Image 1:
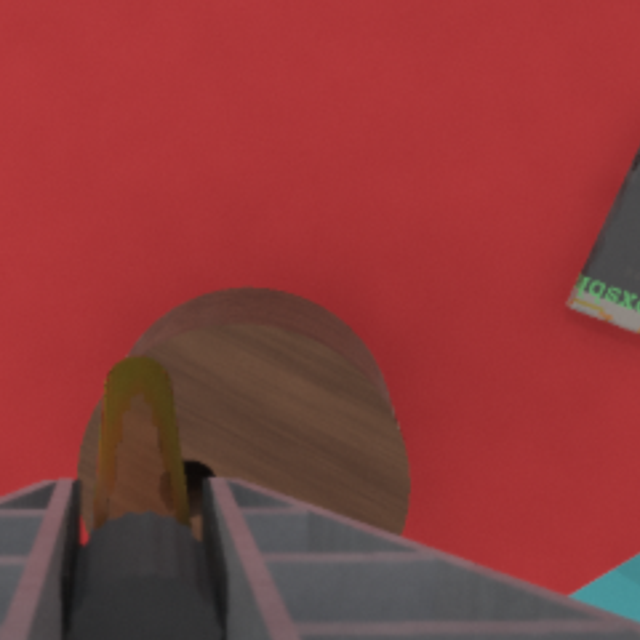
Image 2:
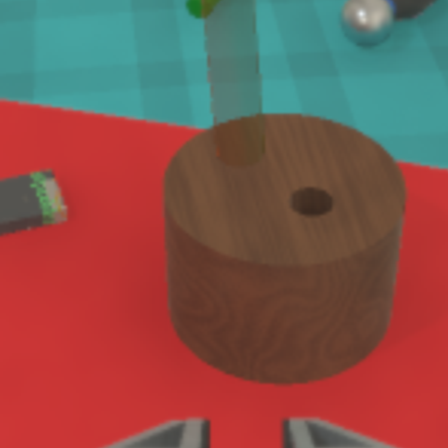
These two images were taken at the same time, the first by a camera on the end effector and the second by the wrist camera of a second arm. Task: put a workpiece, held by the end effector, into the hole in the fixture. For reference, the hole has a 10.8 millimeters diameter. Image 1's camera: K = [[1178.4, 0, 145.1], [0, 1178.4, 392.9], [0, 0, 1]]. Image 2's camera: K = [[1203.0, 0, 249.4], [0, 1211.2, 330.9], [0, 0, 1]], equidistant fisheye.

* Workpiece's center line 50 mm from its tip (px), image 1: [140, 500]
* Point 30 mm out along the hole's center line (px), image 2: [317, 95]
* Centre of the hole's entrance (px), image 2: [311, 201]
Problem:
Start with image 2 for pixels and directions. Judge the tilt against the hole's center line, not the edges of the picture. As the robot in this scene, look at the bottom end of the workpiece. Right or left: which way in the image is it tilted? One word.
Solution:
right
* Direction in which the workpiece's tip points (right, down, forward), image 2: [0.07, 0.77, 0.63]
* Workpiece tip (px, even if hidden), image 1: [138, 387]
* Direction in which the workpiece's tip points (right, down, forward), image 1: [-0.01, -0.25, 0.97]
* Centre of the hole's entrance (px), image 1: [189, 488]
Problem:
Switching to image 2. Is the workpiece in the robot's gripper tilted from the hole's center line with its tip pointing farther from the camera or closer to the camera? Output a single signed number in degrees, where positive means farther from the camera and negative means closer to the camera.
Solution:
-6
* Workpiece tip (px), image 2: [241, 155]
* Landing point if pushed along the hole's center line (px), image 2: [240, 258]
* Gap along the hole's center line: 28.4 mm
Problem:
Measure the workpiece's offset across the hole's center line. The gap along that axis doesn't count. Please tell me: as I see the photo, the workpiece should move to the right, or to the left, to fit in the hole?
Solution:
To the right
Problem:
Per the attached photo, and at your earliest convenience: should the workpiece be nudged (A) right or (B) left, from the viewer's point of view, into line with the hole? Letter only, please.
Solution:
A
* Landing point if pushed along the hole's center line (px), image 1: [159, 347]
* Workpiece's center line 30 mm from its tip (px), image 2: [229, 24]
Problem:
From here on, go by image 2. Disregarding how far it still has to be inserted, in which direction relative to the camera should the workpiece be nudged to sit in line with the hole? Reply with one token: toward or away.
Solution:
away
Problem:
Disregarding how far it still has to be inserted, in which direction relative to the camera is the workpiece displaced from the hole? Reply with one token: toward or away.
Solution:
toward
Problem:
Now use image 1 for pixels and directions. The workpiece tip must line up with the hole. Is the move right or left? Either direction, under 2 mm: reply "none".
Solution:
Right
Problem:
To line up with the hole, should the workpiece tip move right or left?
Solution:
Right
